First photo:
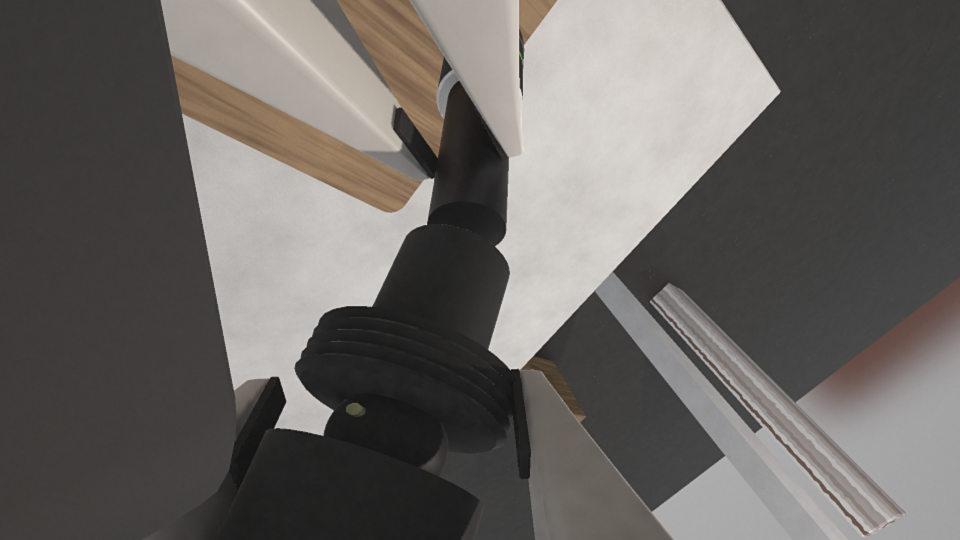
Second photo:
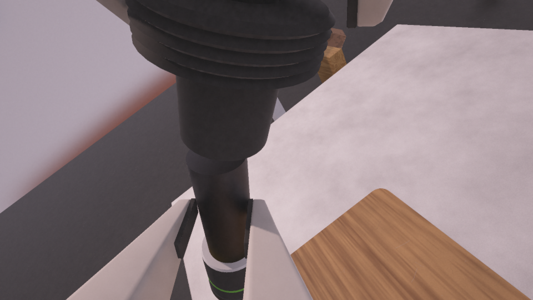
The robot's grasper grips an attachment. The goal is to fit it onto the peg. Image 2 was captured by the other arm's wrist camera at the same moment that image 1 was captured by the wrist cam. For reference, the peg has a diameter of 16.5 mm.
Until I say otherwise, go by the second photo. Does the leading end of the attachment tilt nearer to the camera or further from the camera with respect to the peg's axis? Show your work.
If it were straight, the attachment would be seen about 57° from end-on
It's seen about 50° from end-on
Its back end leans 57 - 50 = 7° nearer to the camera, so its leading end points further from the camera
=> Further
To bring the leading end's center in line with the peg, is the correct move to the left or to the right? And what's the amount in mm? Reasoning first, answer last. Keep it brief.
Leading end at (224,130), peg at (216,154)
Gap along the axis ≈ 6.4 mm
Pushed straight on, it lands at (227,149)
Its miss has a component of 11.1 px to the right
Scale that way ≈ 3.68 px/mm
Offset = 11.1 / 3.68 = 3.0 mm
=> Left, 3.0 mm
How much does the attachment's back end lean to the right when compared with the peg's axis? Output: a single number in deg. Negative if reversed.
9
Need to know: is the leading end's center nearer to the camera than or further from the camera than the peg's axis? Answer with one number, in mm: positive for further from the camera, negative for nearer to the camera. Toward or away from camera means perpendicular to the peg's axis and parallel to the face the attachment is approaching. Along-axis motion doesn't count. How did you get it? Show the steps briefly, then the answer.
The second photo: leading end at (224,130), peg at (216,154)
The first photo: leading end at (456,261), peg at (466,228)
Let g be the gap along the axis, d the offset away from the second photo's camera, and s the offset to the right in the second photo
s ≈ 3.0 mm
In the second photo it looks 5.8 mm out along the axis: 0.79 g + 0.61 d - 0.02 s = 5.8
In the first photo it looks -1.5 mm across the axis (right is positive): 0.64 d - 0.77 s = -1.5
Solving: g = 6.4 mm, d = 1.3 mm
=> 1.3
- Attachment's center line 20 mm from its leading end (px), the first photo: (423,347)
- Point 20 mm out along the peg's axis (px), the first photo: (458,313)
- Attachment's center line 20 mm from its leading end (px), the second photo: (231,57)
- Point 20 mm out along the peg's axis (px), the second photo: (205,84)
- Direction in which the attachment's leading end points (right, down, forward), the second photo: [-0.18, 0.72, 0.67]
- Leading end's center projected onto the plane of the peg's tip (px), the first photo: (458,236)
